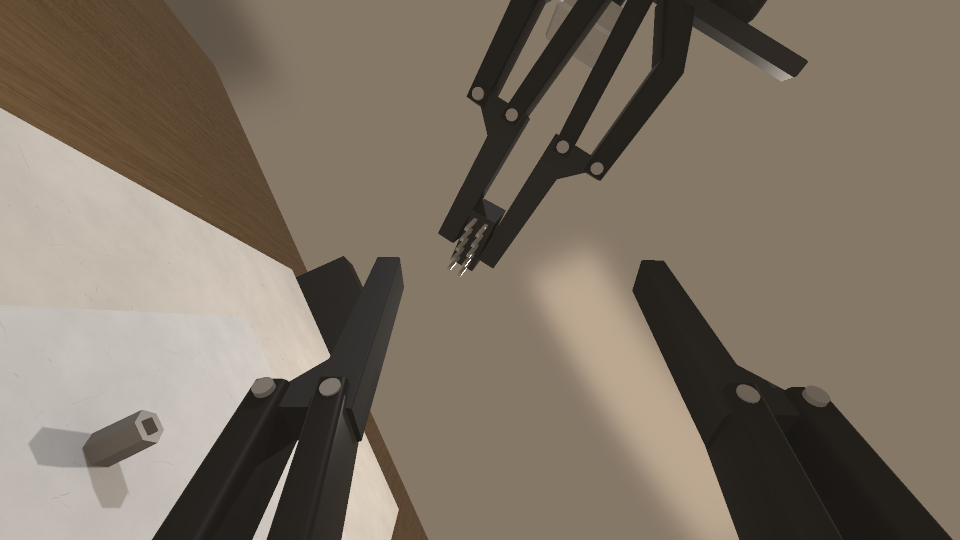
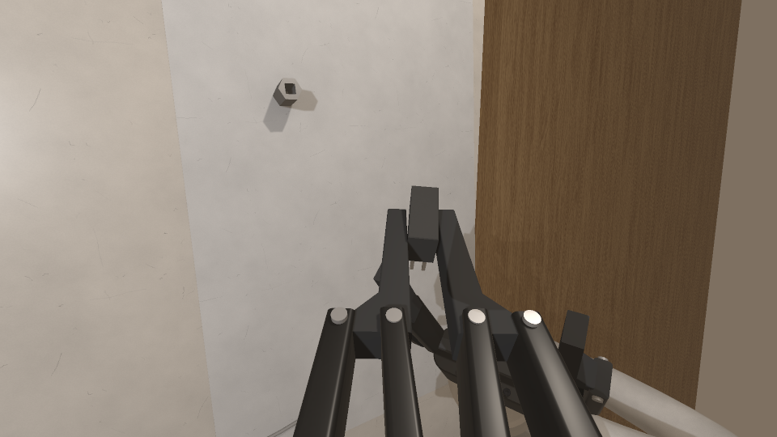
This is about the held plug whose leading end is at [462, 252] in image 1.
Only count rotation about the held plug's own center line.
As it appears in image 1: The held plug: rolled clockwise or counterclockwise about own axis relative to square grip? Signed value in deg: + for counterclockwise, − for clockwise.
+5

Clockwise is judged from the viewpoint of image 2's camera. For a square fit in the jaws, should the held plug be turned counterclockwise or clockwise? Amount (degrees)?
Counterclockwise, 5°

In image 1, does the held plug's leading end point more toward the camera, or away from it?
Toward
